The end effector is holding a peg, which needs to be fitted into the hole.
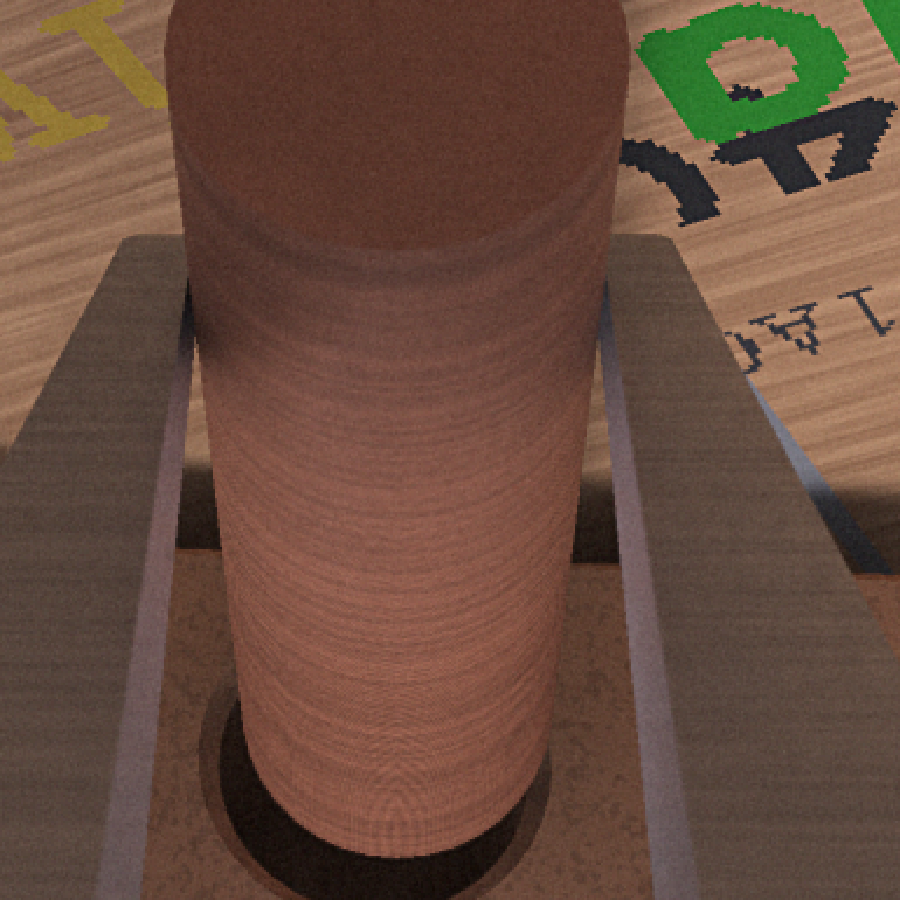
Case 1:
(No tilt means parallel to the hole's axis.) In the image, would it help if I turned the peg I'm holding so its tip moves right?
No
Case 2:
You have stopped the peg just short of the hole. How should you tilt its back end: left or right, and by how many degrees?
Right, 3°
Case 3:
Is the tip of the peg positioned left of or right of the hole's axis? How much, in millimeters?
right, 1.1 mm
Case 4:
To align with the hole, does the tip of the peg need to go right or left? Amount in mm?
left, 1.1 mm
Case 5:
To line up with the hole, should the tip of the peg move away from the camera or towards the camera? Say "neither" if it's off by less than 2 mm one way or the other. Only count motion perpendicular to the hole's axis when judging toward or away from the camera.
towards
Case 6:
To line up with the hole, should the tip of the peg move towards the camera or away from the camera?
towards
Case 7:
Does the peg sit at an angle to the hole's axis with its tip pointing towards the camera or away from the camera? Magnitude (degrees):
away, 7°
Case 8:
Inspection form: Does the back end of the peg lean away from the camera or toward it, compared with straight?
The back end leans 7° toward the camera.
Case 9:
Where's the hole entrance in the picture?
(375,756)
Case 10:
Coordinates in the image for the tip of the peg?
(397,704)
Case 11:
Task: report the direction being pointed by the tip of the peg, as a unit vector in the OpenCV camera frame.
[0.00, 0.57, 0.82]
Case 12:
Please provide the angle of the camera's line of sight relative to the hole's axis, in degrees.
27°
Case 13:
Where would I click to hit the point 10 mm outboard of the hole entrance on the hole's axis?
(384,698)
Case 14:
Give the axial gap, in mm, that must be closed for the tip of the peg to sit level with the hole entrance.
2.9 mm
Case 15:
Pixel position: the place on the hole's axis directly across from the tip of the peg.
(378,739)
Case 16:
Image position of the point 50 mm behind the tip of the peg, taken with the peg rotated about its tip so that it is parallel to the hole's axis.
(452,364)
